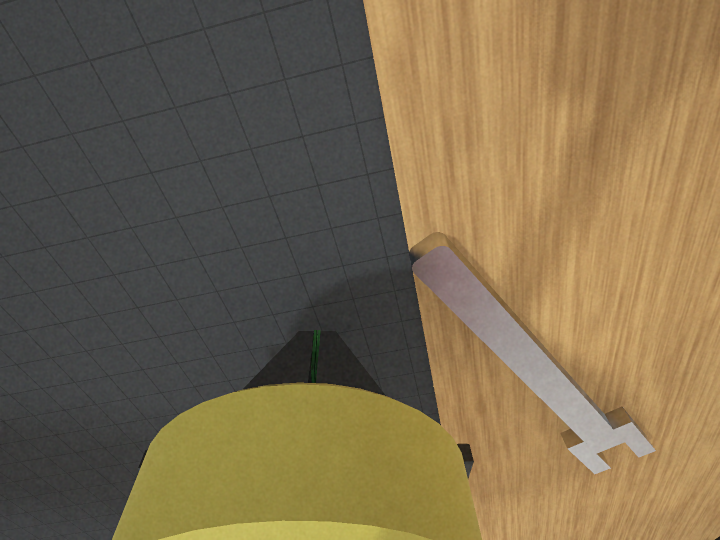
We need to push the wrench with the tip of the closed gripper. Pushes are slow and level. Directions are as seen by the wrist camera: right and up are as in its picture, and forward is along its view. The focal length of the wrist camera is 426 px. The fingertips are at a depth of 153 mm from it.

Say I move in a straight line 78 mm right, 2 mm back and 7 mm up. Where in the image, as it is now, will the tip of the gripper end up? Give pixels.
(538, 322)

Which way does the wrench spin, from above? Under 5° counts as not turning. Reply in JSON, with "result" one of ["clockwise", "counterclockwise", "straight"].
{"result": "clockwise"}

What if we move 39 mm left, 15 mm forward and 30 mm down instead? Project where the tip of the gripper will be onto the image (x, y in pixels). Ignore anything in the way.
(223, 411)

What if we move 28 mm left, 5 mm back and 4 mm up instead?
(236, 331)
